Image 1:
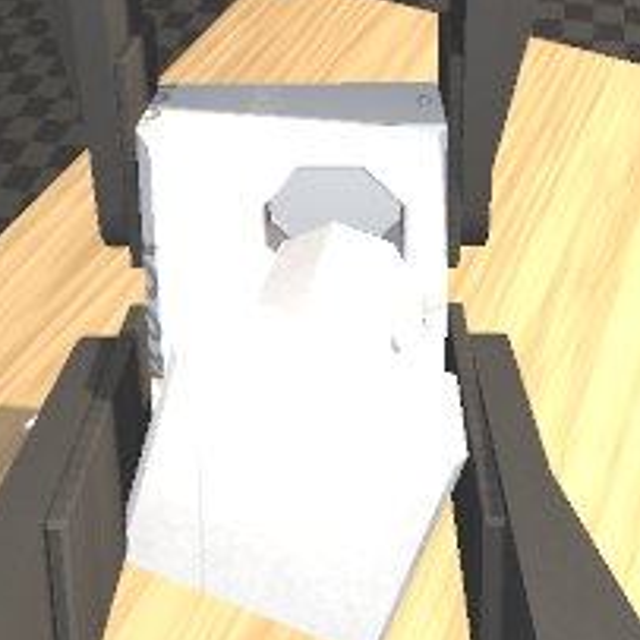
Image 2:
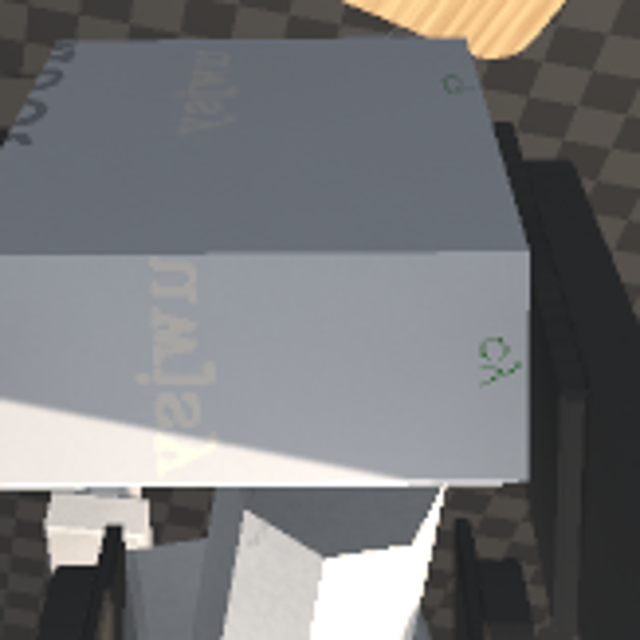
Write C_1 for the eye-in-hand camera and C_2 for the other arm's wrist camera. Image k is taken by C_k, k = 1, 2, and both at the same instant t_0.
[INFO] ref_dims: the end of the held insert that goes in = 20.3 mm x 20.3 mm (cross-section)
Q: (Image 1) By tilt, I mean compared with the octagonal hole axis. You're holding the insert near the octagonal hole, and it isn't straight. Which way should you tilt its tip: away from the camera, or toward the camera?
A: away

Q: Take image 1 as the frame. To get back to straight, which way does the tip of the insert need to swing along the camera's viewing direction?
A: Away from the camera

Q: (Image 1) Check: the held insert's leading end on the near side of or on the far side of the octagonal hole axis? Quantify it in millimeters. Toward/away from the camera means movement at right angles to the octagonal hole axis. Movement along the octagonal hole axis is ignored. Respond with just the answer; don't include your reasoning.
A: 2.5 mm to the far side

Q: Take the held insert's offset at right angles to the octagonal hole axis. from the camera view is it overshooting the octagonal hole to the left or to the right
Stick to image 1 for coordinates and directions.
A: to the right

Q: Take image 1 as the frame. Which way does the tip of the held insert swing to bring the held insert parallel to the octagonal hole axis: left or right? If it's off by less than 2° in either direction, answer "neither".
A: left

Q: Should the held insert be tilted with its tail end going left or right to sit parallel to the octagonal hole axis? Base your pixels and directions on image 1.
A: right

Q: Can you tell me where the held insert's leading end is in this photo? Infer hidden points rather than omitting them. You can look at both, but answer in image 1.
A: (342, 291)

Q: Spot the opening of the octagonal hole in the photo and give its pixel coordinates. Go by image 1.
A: (332, 237)

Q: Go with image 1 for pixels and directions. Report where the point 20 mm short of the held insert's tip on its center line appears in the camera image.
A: (311, 395)

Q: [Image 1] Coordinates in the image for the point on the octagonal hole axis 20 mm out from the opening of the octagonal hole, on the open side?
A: (327, 311)

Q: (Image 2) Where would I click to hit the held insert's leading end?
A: (334, 456)

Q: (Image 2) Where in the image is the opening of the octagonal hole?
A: (315, 372)

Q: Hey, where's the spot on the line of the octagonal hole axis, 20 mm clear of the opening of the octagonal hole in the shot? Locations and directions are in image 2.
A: (318, 564)

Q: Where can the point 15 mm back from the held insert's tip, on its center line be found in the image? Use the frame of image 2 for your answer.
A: (311, 578)

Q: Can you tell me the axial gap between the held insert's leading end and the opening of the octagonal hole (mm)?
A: 10.8

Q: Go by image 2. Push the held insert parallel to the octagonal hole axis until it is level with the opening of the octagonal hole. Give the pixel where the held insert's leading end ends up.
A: (333, 353)

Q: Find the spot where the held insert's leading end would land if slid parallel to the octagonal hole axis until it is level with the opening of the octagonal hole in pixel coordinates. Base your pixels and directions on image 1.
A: (343, 253)
